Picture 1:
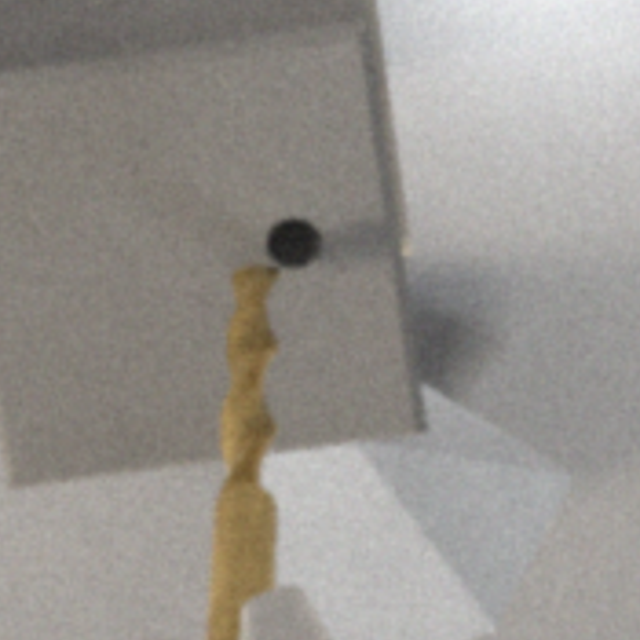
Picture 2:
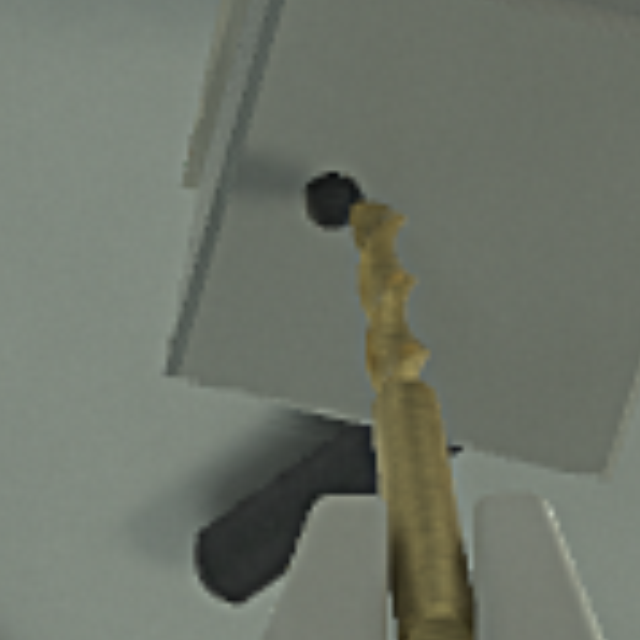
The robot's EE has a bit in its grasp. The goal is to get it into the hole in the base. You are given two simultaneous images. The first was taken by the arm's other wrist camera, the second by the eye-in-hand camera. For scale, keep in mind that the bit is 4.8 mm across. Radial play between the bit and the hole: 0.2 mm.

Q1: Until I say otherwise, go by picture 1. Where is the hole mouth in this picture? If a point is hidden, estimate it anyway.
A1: [294, 244]
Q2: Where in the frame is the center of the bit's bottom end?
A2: [256, 274]
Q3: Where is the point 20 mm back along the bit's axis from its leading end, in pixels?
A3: [250, 403]
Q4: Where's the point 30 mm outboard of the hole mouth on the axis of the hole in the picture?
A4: [303, 417]
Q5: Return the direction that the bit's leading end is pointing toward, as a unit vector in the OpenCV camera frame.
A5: [0.03, -0.32, 0.95]
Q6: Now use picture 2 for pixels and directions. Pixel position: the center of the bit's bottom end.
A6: [377, 215]
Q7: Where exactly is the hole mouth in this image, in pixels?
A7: [332, 201]
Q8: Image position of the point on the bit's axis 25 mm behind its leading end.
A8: [397, 352]
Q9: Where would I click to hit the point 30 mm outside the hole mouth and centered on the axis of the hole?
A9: [325, 387]
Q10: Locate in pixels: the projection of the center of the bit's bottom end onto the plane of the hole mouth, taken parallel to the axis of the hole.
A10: [377, 200]
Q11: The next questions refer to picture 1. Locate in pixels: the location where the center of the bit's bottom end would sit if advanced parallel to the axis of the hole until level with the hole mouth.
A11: [256, 260]
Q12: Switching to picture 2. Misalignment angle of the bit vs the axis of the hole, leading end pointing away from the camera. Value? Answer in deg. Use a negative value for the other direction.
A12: +3
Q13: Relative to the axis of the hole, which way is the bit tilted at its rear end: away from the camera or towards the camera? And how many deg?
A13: 3° towards
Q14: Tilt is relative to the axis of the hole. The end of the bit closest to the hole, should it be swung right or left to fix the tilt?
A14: It should be swung right.
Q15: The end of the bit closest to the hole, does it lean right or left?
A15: It leans left.
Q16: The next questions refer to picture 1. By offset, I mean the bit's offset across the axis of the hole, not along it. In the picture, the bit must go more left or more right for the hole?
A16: More right
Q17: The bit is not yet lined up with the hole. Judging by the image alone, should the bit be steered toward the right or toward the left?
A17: Toward the right
